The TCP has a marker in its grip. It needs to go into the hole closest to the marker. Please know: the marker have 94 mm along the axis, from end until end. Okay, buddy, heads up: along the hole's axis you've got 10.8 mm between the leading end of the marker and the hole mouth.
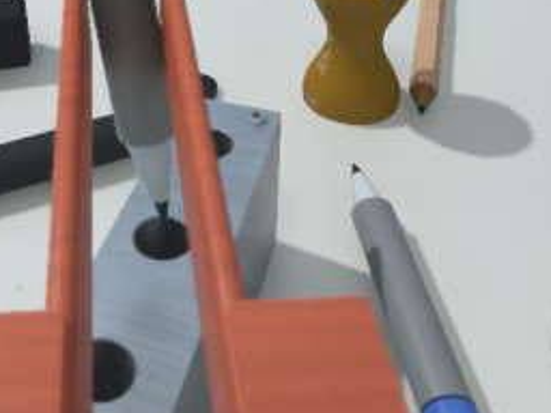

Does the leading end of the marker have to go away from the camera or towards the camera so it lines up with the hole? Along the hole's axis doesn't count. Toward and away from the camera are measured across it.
Away
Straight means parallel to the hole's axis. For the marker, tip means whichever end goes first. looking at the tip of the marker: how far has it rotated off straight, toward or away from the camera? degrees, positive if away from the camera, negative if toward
-7°
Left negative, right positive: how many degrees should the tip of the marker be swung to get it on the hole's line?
-7°
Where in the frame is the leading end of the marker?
(164, 218)
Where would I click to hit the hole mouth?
(162, 237)
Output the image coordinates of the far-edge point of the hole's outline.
(161, 216)
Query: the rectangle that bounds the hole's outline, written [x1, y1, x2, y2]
[134, 216, 191, 259]
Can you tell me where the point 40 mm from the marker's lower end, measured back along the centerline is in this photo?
(131, 49)
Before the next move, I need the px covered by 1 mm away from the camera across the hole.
3.3
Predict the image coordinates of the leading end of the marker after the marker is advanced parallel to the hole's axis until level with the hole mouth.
(166, 256)
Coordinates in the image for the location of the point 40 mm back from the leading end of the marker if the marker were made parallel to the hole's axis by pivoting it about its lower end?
(156, 59)
